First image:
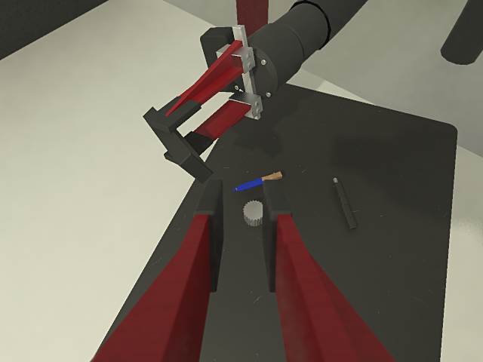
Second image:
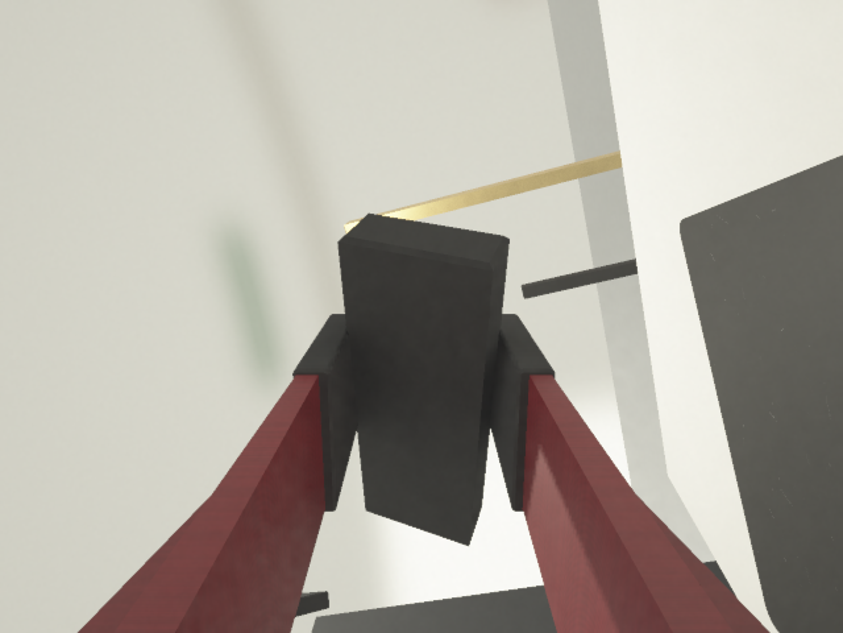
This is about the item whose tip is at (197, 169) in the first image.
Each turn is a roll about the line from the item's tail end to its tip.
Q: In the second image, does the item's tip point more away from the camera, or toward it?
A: away
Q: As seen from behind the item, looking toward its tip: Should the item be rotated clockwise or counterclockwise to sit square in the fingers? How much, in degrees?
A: counterclockwise, 21°
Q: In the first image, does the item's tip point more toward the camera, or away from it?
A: toward
